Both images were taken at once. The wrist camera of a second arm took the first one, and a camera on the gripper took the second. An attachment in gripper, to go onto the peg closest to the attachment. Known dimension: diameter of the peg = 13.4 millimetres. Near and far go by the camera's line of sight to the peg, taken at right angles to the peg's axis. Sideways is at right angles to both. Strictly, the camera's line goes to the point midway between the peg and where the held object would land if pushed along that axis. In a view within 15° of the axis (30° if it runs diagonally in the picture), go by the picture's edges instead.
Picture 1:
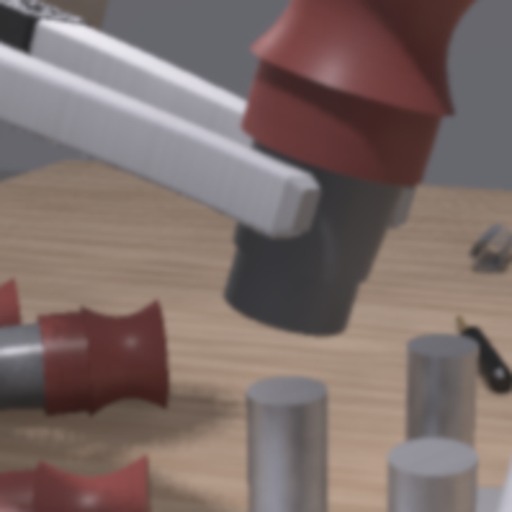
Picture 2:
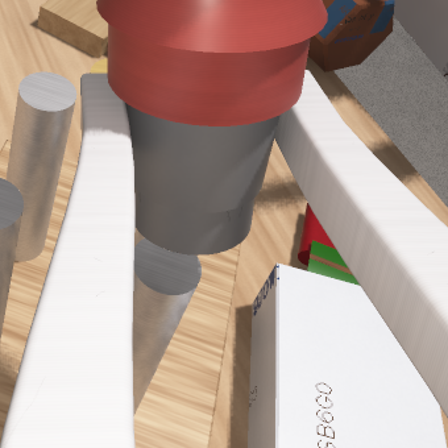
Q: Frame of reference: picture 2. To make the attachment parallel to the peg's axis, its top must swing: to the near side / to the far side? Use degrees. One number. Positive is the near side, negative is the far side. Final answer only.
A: 8.5

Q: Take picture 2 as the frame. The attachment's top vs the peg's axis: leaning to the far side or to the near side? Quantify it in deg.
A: Far side, 8.5°

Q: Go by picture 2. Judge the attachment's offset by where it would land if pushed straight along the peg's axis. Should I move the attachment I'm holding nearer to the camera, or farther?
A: I should move it nearer.

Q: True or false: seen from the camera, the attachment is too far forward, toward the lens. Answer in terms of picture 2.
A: False

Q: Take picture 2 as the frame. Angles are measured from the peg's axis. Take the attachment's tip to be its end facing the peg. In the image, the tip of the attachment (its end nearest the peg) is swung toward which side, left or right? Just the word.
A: right

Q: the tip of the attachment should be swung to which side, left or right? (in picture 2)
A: left
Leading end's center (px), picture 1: (285, 311)
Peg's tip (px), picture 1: (287, 390)
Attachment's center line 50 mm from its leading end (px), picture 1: (374, 15)
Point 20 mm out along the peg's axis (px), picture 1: (286, 274)
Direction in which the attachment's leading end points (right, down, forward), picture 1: [-0.32, 0.93, 0.20]
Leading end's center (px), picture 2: (190, 216)
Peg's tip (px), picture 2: (166, 264)
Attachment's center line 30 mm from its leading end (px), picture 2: (204, 61)
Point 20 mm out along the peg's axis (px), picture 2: (195, 195)
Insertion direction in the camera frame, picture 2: [-0.16, 0.73, 0.67]
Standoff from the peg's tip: 14 mm
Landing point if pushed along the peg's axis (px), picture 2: (170, 262)
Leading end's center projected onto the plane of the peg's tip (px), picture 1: (285, 392)
